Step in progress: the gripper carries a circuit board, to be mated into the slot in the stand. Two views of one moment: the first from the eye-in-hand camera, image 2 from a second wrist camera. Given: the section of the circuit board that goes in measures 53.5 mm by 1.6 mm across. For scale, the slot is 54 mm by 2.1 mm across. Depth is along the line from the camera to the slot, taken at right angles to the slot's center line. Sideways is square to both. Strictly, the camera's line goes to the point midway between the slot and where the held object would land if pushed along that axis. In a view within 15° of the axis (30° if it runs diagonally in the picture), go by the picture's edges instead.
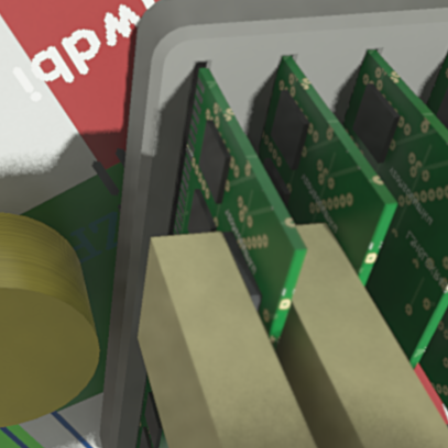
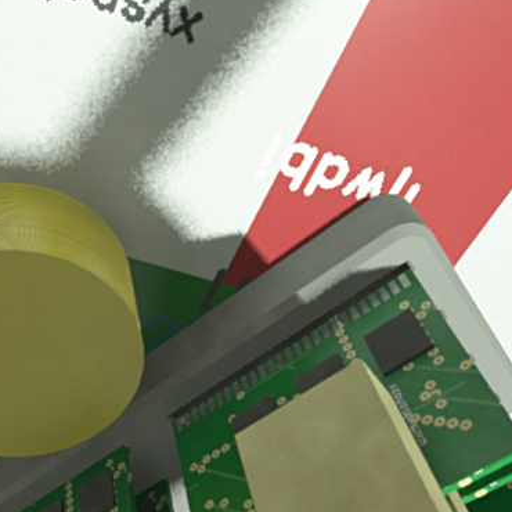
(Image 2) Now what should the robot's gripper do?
It's lined up and straight, so push it straight in.
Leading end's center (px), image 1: (183, 194)
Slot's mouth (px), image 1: (181, 190)
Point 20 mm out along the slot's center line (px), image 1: (211, 262)
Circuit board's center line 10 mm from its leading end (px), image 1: (197, 229)
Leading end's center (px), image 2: (284, 352)
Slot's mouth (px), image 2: (282, 348)
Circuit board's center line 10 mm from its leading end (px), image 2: (297, 385)
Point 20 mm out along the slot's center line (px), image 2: (310, 419)
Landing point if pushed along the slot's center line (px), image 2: (282, 347)
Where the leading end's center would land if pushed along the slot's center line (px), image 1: (181, 190)
